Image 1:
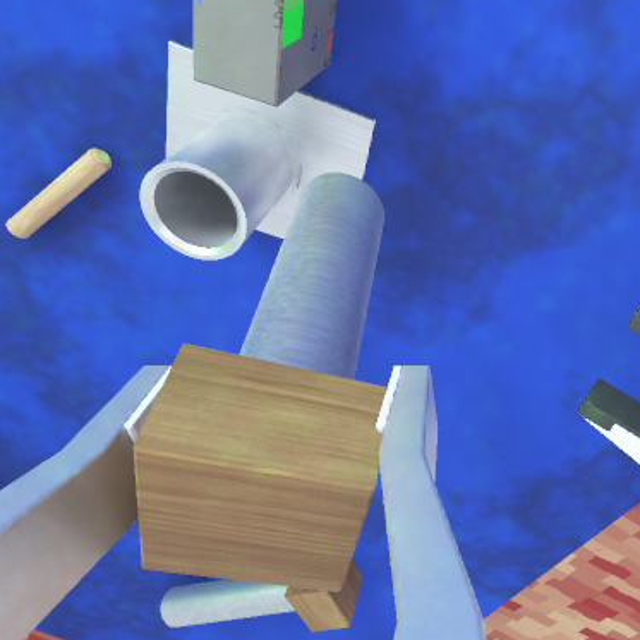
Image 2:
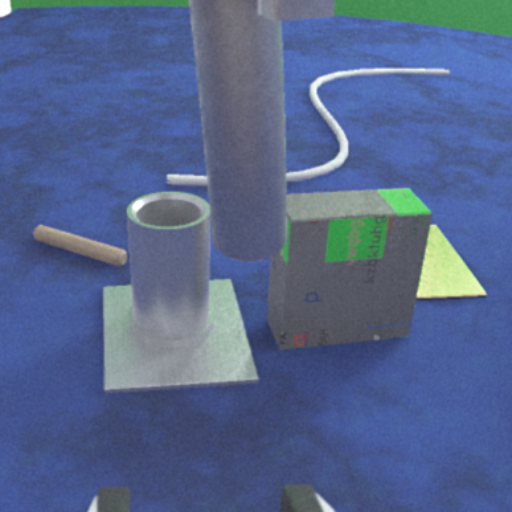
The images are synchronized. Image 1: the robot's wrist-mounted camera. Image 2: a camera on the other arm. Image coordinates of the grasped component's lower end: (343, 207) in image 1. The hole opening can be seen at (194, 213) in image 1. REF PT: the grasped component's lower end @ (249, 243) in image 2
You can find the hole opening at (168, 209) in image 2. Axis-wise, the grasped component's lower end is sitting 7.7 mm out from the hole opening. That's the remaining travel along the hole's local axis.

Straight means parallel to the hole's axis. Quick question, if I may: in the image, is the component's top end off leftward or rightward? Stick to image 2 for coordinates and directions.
It is off 5° leftward.
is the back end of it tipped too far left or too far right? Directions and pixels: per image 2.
left
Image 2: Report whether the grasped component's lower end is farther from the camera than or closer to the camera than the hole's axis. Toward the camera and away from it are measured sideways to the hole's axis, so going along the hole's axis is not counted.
Closer
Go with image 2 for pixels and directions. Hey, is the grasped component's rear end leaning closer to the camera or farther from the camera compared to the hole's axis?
Closer
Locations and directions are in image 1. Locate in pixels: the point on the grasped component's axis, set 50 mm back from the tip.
(309, 328)
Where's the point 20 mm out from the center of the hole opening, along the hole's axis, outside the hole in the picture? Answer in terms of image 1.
(160, 244)
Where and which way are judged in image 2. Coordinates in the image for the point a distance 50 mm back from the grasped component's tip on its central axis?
(240, 79)
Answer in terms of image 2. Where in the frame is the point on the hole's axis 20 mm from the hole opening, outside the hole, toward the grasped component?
(167, 153)
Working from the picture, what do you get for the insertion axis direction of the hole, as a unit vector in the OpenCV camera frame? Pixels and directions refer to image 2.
[0.04, 0.81, 0.59]
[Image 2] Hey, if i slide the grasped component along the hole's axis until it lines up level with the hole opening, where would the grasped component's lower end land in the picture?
(248, 266)
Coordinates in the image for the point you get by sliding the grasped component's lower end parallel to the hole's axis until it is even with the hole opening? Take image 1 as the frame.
(350, 196)
